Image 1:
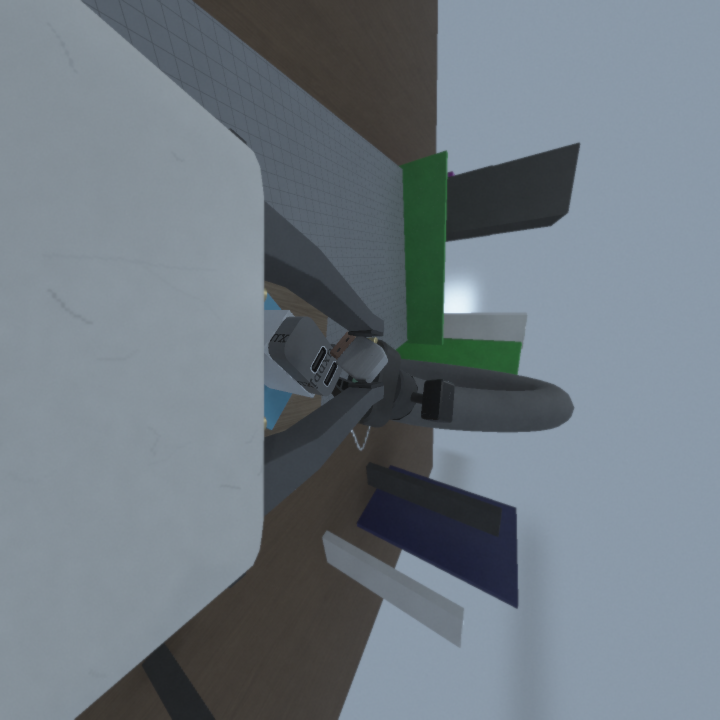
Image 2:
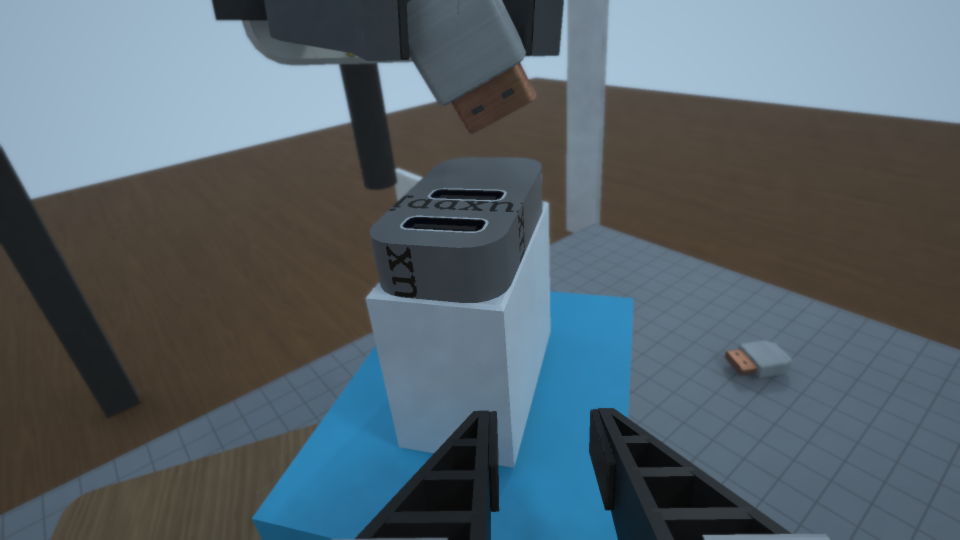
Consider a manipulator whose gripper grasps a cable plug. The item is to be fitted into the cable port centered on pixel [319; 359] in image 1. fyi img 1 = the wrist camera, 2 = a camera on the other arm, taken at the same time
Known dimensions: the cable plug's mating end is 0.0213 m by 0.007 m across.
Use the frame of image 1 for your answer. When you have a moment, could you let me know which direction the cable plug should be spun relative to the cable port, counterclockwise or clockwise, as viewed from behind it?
Clockwise
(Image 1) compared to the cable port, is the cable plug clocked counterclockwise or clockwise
counterclockwise
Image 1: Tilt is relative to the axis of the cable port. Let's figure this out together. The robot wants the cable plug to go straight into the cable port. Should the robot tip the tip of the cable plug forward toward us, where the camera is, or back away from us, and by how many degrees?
Forward toward us, 6 degrees.
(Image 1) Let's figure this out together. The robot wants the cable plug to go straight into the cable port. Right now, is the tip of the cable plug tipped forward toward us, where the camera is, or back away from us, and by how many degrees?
Back away from us, 6 degrees.
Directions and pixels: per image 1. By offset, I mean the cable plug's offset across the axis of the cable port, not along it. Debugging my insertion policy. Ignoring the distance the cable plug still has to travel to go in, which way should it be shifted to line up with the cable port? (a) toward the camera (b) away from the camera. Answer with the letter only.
b
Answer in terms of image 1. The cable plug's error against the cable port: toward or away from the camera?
Toward
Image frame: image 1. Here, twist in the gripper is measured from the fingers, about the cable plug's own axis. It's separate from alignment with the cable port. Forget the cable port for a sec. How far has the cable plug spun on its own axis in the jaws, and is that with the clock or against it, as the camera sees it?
28 degrees with the clock
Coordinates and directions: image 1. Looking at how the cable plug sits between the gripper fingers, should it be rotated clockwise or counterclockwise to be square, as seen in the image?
Counterclockwise
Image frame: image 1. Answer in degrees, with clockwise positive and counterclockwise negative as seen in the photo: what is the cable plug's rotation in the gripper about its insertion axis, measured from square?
+28°
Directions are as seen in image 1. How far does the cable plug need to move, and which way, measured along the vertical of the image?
13.2 mm toward the bottom
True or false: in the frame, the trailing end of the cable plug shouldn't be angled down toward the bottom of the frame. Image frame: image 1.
True
